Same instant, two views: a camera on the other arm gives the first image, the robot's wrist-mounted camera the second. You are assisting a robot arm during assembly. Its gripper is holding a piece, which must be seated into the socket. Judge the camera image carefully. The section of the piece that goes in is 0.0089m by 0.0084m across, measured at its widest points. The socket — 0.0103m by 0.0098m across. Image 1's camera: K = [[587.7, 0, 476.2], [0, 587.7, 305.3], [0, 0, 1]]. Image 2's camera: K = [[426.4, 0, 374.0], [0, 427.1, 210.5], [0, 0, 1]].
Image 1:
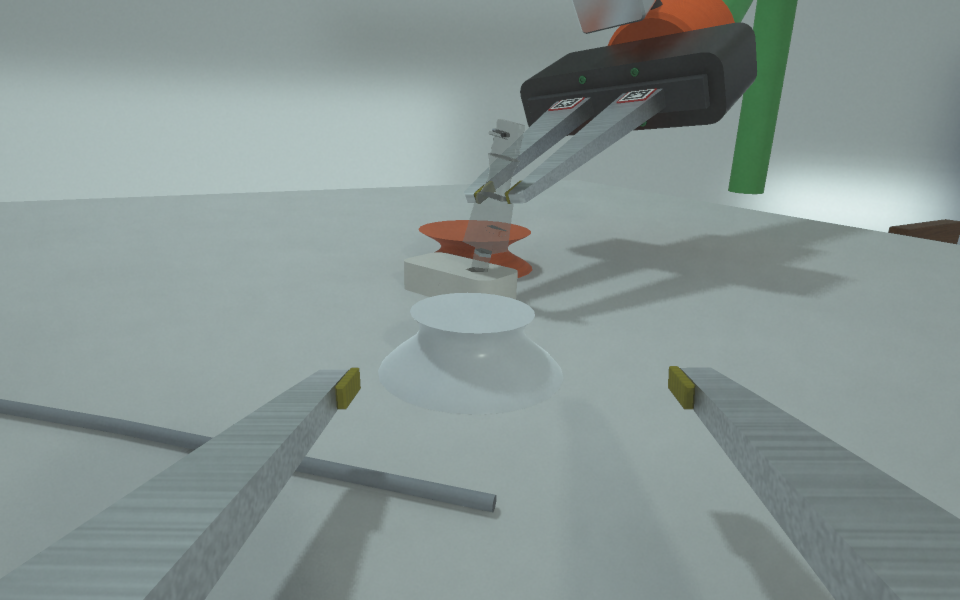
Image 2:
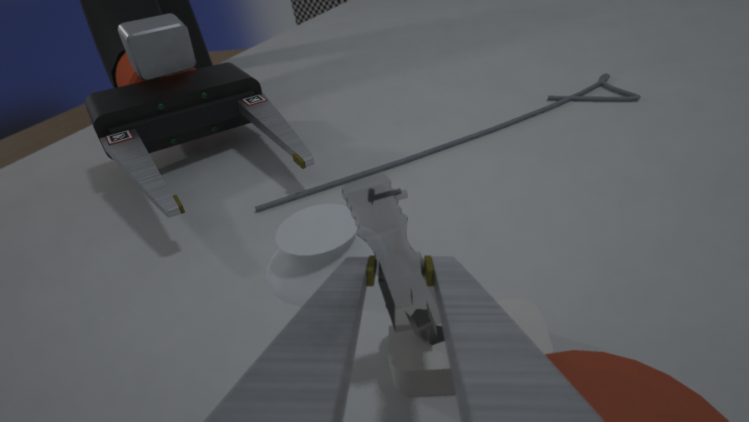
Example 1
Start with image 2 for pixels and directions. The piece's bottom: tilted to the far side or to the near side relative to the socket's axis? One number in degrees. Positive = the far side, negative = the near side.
+3

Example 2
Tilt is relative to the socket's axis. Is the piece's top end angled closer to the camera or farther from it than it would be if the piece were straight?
It's angled closer to the camera.

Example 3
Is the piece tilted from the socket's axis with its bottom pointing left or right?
right

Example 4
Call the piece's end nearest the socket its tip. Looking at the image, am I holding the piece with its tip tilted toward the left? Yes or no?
No
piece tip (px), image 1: (480,269)
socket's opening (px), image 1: (475,269)
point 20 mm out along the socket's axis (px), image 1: (477,230)
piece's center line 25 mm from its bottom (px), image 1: (490,220)
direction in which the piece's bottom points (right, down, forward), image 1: [-0.19, 0.91, 0.38]
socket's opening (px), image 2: (434,334)
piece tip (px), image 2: (427,332)
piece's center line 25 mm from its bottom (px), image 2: (409,289)
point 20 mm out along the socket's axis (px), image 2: (430,297)
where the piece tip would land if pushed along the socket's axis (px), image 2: (427,334)
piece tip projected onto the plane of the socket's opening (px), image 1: (480,270)
